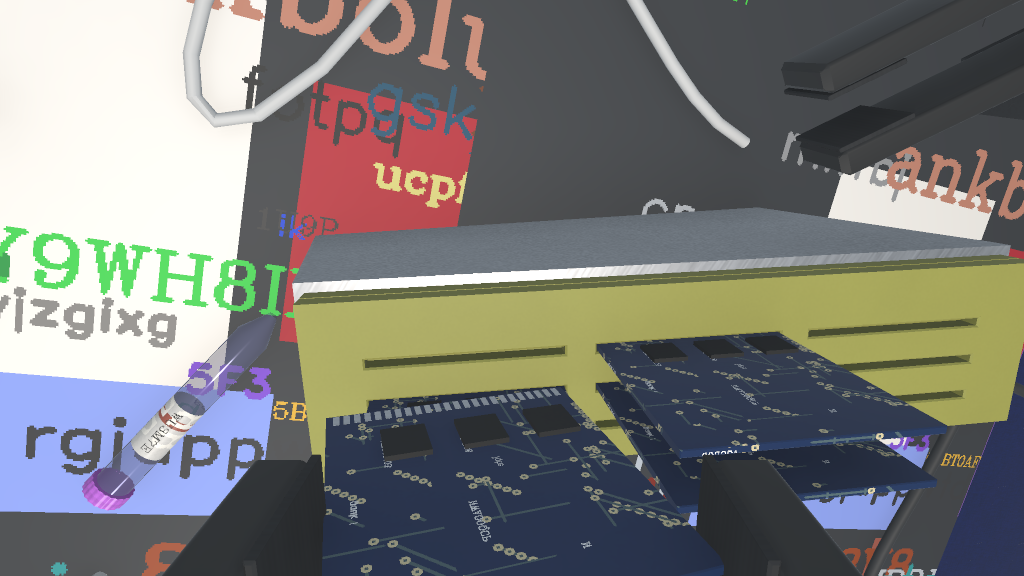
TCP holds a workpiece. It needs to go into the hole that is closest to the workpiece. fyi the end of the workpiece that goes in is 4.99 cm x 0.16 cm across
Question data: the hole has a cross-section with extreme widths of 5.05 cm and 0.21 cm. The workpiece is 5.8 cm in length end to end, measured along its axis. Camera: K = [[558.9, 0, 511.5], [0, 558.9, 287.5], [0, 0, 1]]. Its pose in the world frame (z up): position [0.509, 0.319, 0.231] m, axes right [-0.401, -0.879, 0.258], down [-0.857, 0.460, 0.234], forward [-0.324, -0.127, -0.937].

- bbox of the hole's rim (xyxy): [364, 346, 565, 368]

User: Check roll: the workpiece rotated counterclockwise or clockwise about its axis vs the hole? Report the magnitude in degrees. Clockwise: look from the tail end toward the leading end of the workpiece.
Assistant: 2° clockwise

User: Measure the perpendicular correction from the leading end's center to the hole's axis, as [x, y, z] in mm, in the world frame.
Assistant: [-0.5, -4.7, 0.6]
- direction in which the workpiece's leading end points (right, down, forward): [-0.30, -0.23, 0.93]

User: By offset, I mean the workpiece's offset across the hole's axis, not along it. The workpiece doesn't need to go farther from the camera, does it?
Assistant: No, it doesn't.

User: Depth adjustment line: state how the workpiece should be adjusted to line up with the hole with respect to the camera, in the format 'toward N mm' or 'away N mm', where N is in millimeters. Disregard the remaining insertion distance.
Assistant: toward 1 mm

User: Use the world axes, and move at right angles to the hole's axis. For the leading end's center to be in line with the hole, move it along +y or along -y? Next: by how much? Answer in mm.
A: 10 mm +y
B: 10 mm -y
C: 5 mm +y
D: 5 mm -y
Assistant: D
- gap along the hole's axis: 23 mm
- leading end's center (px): [450, 404]
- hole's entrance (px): [467, 357]
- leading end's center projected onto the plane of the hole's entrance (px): [448, 364]

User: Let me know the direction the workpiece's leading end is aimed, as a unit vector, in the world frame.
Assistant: [0.02, 0.03, -1.00]
